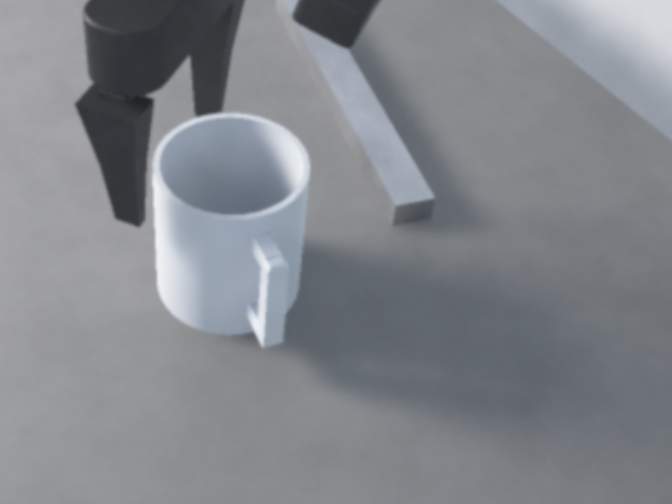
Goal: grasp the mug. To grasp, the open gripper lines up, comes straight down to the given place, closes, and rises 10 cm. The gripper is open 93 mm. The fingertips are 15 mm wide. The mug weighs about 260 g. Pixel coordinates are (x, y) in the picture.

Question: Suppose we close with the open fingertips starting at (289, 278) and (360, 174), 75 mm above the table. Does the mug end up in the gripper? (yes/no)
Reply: no
